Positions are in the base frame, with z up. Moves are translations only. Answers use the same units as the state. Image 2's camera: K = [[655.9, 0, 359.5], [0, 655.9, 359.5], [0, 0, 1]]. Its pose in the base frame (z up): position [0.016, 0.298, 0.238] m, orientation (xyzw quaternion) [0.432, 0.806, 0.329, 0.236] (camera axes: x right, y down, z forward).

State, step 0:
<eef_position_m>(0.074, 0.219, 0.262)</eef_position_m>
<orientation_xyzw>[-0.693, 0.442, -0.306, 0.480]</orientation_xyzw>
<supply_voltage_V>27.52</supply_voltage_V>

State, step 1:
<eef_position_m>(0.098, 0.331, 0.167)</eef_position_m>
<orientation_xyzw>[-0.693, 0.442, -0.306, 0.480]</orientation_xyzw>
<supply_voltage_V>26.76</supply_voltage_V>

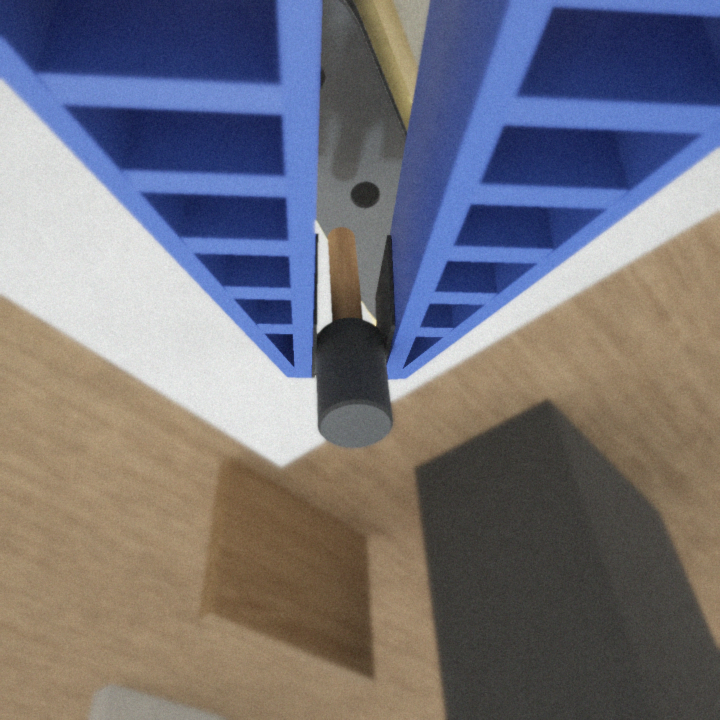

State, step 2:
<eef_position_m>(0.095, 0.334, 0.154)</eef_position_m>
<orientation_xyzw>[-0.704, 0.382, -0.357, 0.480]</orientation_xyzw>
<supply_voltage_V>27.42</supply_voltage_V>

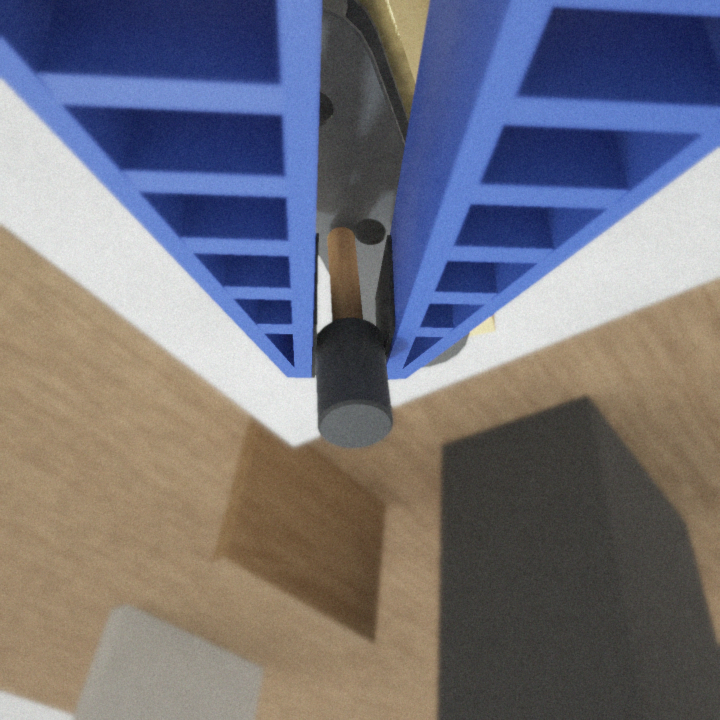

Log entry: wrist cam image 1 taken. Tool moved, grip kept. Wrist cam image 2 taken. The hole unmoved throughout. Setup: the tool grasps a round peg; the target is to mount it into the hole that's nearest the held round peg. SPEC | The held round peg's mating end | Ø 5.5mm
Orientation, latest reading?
[-0.704, 0.382, -0.357, 0.480]
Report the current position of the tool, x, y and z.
(0.095, 0.334, 0.154)
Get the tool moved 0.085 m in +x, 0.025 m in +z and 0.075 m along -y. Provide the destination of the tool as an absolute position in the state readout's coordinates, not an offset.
(0.180, 0.259, 0.179)
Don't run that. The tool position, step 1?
(0.098, 0.331, 0.167)
